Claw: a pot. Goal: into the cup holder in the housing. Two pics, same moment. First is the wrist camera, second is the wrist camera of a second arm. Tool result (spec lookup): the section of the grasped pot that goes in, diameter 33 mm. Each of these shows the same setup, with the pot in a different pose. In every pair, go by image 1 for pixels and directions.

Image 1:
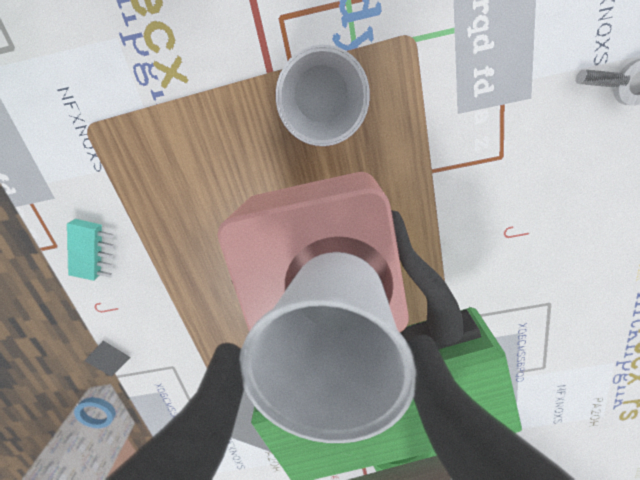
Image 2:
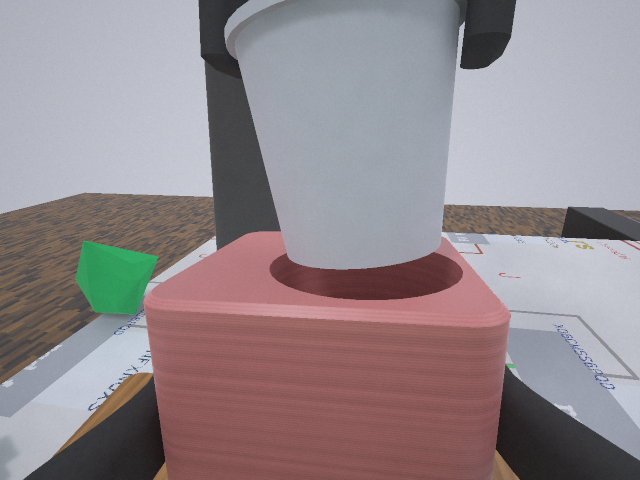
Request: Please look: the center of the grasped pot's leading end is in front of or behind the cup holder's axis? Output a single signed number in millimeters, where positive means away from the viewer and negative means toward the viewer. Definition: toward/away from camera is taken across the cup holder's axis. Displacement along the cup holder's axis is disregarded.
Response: 0.1

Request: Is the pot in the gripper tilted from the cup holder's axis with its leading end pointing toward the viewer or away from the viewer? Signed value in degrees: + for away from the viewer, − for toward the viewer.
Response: -2
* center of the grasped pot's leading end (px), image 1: [337, 293]
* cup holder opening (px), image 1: [338, 288]
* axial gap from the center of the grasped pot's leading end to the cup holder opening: 4.3 mm

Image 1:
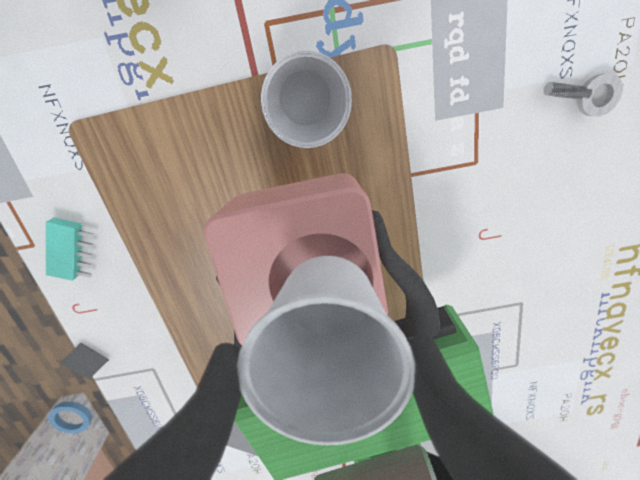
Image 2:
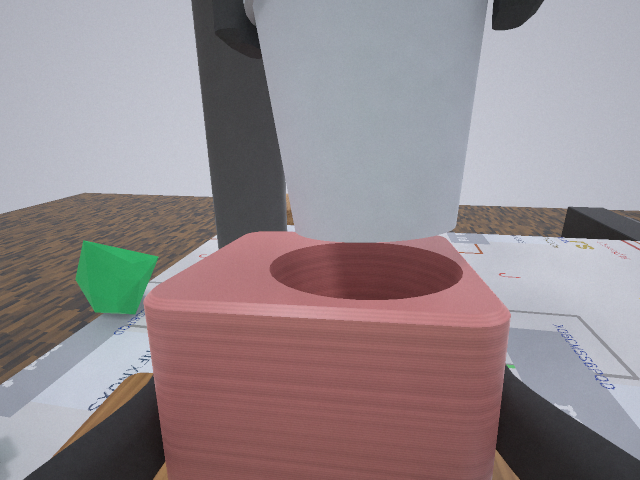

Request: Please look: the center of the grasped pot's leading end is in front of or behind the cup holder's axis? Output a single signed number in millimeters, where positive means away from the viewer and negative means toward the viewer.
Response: 1.4

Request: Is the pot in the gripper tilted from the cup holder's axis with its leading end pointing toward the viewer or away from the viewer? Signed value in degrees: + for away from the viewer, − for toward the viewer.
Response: 0
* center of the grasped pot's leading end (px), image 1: [327, 297]
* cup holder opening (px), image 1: [321, 283]
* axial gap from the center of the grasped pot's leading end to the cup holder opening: 9.2 mm

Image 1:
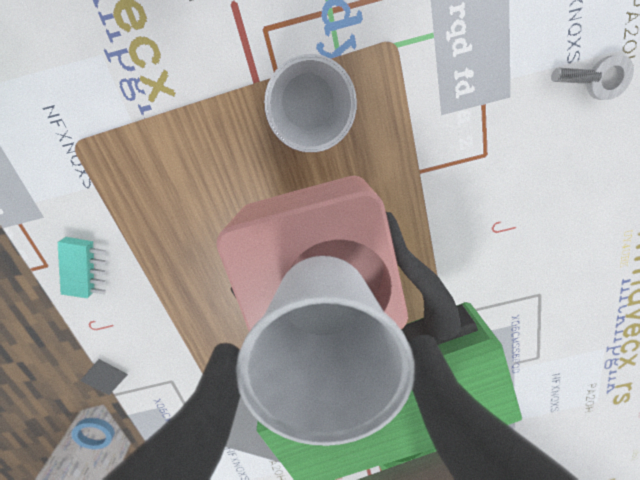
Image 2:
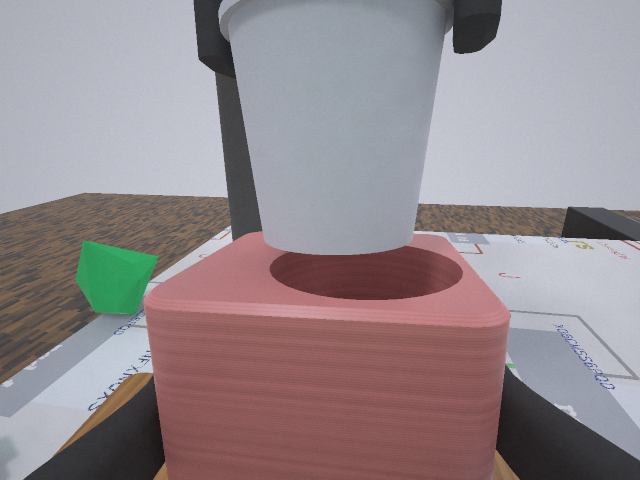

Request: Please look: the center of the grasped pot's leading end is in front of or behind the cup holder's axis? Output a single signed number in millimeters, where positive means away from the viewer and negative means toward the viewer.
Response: -0.6

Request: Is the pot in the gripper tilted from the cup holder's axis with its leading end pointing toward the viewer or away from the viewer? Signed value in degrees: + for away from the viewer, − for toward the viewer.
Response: 0
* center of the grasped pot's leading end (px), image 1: [322, 297]
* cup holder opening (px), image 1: [338, 290]
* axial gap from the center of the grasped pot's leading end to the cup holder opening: 5.9 mm
